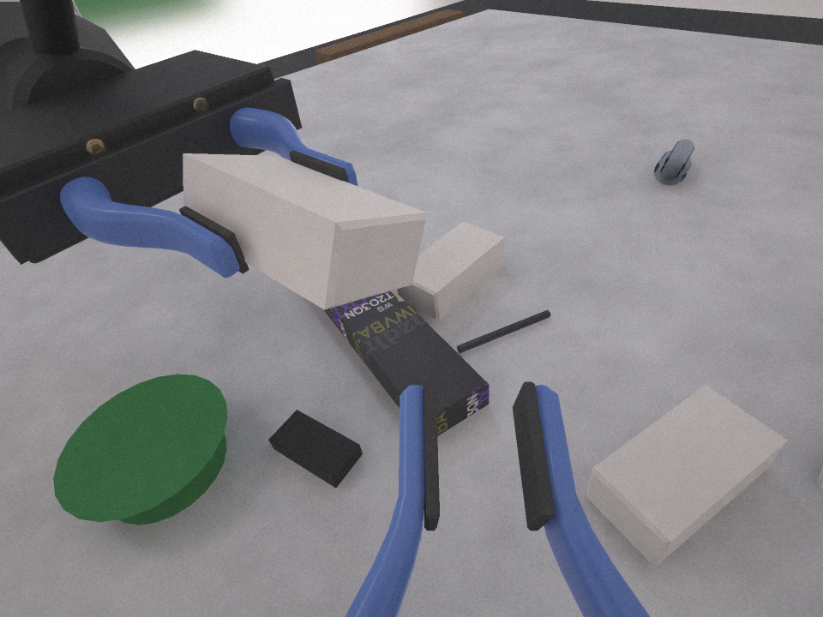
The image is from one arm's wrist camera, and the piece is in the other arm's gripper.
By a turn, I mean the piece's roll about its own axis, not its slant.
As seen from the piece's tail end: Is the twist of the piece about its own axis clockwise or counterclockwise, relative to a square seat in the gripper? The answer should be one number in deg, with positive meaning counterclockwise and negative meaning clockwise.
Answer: 24
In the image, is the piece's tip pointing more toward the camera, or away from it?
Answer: toward
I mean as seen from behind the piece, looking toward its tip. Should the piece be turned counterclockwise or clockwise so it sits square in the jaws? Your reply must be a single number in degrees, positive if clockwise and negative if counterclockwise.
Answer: 24
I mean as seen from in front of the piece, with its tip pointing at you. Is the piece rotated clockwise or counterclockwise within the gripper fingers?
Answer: clockwise
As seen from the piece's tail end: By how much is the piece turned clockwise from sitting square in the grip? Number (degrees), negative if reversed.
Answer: -24
